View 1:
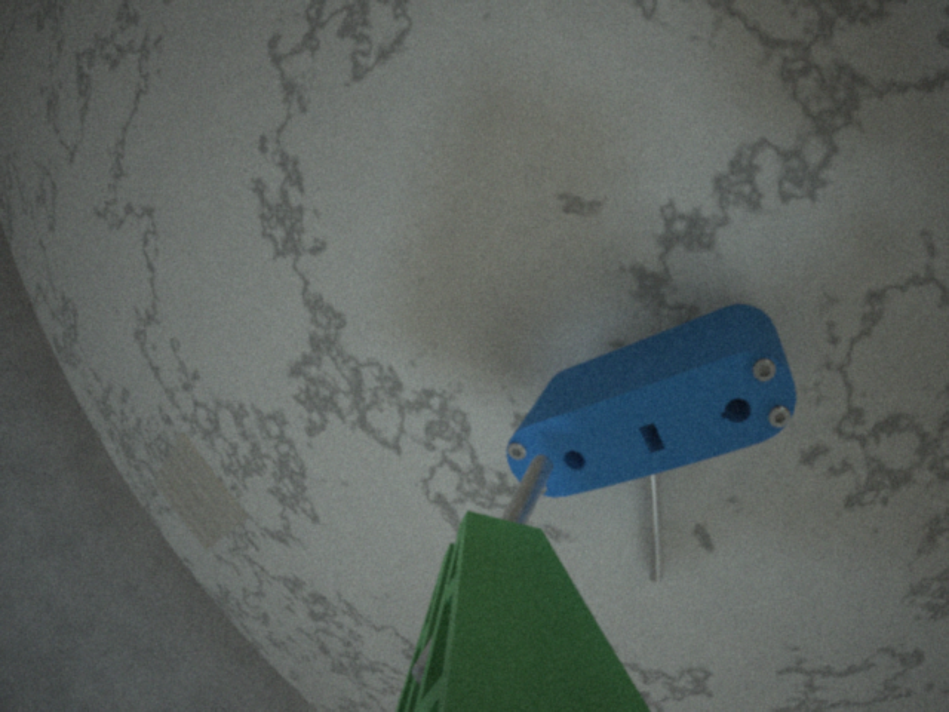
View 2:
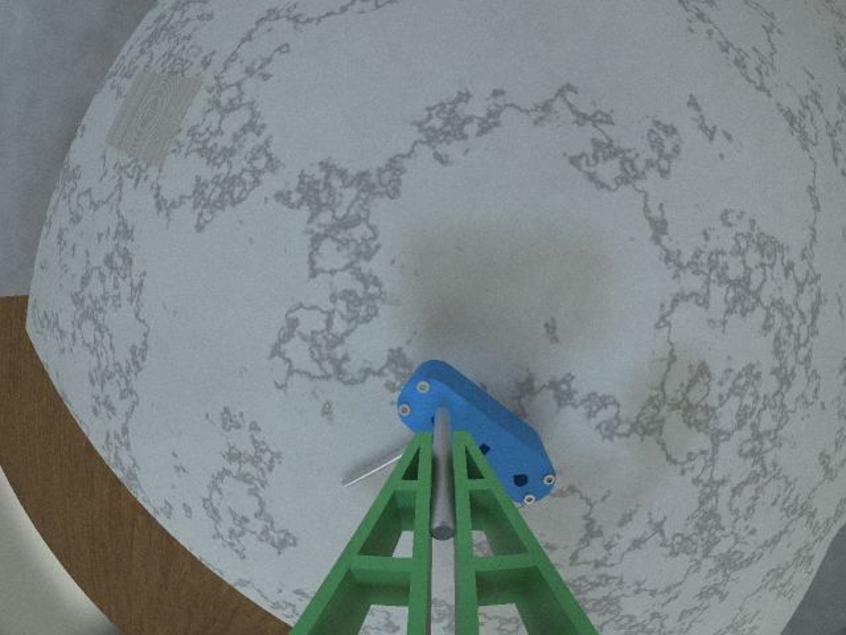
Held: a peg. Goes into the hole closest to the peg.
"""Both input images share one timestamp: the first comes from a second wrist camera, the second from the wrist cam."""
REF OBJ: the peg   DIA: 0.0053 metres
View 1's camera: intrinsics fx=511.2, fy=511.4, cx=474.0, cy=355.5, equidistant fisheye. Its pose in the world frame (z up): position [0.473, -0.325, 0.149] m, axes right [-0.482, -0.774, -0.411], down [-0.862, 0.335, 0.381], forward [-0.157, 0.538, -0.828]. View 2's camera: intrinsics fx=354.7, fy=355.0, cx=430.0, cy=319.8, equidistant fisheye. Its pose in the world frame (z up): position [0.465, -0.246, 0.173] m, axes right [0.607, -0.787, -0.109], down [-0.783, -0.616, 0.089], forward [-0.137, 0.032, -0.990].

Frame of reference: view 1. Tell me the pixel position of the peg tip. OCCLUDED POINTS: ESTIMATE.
(543, 463)

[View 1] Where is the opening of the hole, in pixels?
(573, 461)

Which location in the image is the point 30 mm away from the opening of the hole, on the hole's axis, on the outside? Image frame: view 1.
(535, 539)

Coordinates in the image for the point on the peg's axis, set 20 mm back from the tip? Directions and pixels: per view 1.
(518, 512)

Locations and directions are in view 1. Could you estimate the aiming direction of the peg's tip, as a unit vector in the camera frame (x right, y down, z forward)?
[0.36, -0.33, 0.87]

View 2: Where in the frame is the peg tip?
(442, 413)

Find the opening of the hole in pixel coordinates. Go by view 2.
(438, 421)

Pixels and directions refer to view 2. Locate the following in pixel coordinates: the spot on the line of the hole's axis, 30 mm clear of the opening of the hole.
(429, 456)

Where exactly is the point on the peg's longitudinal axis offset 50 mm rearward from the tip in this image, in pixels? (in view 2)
(442, 494)

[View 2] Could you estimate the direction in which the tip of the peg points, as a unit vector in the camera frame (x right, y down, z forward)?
[0.03, -0.12, 0.99]

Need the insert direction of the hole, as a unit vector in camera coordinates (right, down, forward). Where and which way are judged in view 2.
[0.11, -0.09, 0.99]

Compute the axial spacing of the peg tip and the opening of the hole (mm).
9.4 mm

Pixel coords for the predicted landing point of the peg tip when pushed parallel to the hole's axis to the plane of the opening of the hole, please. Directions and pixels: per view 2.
(444, 405)

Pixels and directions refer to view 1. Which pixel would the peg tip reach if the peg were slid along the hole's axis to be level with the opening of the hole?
(554, 442)

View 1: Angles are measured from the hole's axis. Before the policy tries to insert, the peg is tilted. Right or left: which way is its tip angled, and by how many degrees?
Left, 2 degrees

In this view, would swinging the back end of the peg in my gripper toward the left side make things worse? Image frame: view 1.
No

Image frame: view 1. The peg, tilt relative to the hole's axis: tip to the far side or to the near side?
Far side

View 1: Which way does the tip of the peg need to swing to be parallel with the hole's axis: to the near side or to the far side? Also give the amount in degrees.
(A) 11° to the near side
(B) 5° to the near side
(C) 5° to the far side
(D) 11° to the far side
B

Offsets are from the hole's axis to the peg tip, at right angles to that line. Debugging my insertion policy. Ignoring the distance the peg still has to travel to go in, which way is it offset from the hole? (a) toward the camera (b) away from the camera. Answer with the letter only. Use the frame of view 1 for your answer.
a

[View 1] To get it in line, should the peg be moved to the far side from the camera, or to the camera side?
To the far side from the camera, 2.6 mm.

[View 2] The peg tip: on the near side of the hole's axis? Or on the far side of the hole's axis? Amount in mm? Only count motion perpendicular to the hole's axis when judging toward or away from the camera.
Near side, 6.9 mm
